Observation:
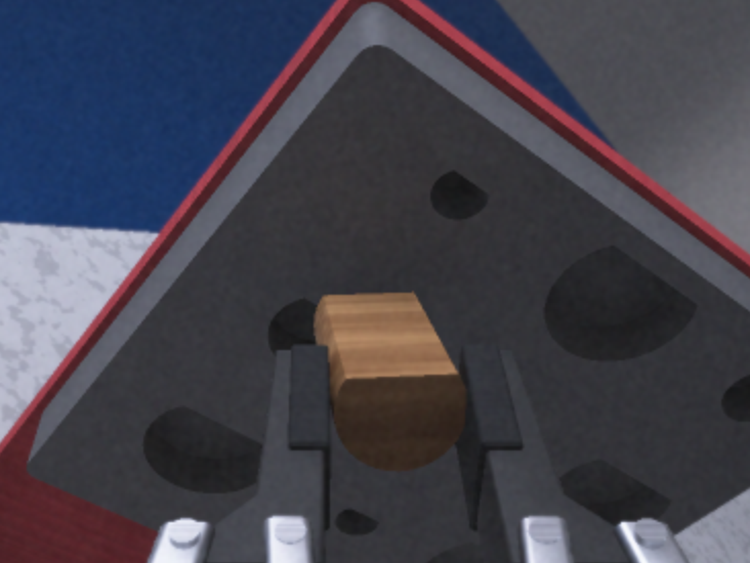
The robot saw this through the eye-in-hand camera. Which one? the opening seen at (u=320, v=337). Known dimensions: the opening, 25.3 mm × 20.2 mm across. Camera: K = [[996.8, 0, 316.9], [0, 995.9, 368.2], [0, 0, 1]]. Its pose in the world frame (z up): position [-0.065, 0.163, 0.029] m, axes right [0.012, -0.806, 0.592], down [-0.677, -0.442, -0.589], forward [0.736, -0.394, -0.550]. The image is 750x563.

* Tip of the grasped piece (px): [368, 323]
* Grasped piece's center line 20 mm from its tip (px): [381, 357]
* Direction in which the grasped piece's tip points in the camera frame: [-0.08, -0.38, 0.92]
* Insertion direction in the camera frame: [0.01, -0.68, 0.74]
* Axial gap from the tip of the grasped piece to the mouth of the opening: 15.0 mm
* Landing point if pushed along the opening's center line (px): [366, 281]
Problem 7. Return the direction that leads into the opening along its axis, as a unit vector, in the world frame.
[1.00, 0.00, 0.00]
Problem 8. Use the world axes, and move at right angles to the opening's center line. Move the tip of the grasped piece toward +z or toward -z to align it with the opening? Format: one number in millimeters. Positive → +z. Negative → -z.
-20.0
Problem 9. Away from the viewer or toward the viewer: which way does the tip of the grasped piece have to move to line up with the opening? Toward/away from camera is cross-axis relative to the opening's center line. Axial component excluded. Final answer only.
Away
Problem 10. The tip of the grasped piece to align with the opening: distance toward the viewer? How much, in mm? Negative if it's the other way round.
-16.8
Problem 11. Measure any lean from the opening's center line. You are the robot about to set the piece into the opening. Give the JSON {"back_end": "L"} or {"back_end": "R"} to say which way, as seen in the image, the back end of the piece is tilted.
{"back_end": "R"}
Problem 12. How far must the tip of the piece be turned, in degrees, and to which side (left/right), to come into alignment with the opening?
6 degrees, right
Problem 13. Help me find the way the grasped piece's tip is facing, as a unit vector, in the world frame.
[0.94, -0.13, -0.33]
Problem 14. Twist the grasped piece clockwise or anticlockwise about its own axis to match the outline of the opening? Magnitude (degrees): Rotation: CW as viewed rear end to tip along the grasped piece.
36 degrees clockwise
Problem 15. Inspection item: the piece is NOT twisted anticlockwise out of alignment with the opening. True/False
False
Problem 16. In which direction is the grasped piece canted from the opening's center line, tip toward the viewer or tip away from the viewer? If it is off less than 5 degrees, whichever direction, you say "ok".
Away
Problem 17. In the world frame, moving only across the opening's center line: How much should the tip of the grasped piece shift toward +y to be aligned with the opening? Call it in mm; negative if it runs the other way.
-1.6
